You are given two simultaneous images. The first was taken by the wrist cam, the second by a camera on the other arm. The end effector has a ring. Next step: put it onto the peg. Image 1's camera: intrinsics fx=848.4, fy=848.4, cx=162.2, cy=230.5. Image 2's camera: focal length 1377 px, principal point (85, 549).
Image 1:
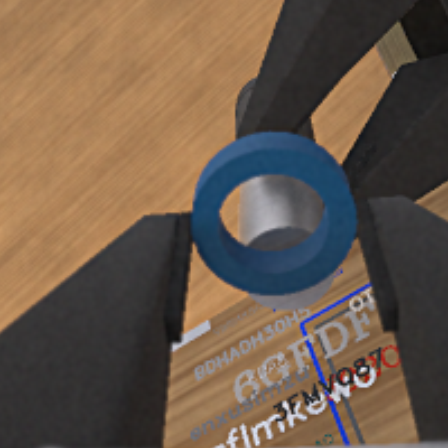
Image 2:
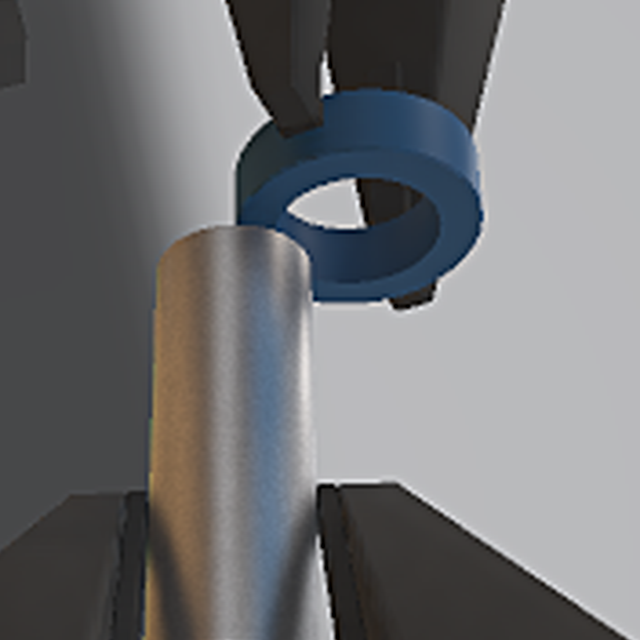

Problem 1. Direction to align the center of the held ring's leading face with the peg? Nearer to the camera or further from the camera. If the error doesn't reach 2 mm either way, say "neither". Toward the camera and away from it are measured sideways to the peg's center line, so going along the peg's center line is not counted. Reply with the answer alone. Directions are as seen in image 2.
further

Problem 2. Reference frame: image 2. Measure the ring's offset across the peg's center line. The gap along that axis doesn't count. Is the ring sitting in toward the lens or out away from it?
in

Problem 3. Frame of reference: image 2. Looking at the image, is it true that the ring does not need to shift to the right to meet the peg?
Yes
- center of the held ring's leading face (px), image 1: (271, 205)
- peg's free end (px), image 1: (286, 269)
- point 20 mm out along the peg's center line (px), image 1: (292, 334)
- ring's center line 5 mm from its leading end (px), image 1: (272, 218)
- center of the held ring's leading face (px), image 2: (356, 233)
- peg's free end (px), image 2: (233, 274)
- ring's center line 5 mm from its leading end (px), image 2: (355, 195)
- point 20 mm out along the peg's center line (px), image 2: (233, 131)
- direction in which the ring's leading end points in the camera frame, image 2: [-0.05, 0.90, -0.43]
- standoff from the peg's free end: 1.9 mm
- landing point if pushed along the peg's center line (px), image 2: (357, 247)
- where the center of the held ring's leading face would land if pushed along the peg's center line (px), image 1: (271, 200)
